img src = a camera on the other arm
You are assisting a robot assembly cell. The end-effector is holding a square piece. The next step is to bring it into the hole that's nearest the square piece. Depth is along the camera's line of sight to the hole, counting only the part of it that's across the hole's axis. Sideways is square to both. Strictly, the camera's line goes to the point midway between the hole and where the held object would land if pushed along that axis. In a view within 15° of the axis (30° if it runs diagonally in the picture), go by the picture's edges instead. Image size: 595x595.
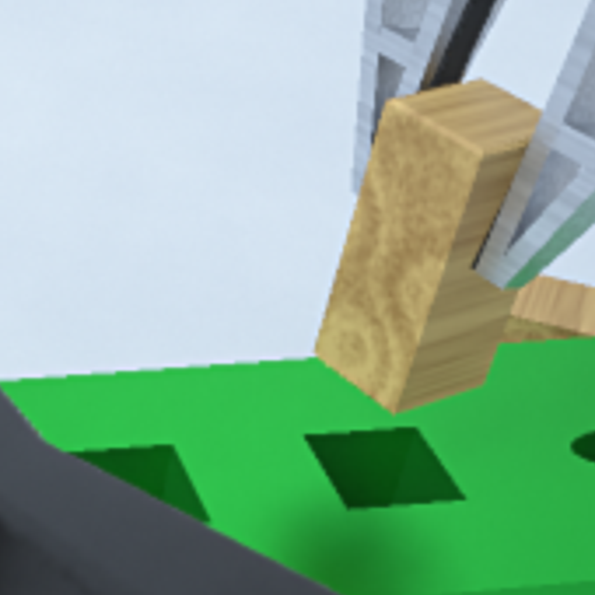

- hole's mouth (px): (382, 466)
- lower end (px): (395, 372)
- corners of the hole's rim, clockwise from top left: (302, 435), (416, 426), (467, 500), (347, 510)
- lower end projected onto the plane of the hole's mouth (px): (369, 461)
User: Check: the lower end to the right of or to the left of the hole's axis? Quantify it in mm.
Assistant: 2 mm left
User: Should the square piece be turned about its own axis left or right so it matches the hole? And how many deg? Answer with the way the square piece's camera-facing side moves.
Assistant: 20.3 degrees left
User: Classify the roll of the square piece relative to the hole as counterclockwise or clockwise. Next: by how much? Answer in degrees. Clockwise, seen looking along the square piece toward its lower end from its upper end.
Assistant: 20.3 degrees counterclockwise
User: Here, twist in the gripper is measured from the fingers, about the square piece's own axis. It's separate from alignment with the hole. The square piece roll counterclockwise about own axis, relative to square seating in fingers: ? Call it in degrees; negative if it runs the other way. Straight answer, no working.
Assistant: 0.0
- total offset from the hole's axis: 2 mm
